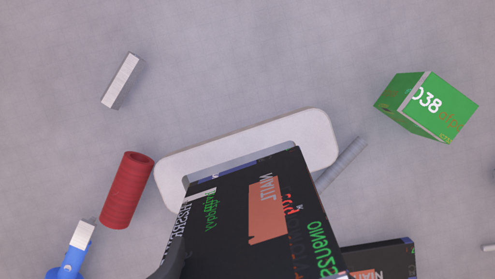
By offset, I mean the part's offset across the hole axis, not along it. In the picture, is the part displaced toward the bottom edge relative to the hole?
No
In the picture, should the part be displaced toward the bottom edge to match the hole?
Yes
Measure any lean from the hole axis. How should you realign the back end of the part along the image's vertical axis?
Tilt it up
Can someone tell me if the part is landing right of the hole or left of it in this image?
It's landing right of it.
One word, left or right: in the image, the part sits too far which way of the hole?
right
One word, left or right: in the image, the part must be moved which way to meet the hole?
left
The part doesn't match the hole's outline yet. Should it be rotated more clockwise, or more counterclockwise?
It should be rotated more clockwise.
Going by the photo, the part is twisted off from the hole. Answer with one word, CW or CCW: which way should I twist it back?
CW
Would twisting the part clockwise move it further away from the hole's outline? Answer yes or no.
No
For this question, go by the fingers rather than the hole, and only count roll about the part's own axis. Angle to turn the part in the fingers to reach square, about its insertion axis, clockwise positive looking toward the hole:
+21°
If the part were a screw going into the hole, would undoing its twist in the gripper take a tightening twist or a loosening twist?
It would take a tightening twist of 21 degrees.
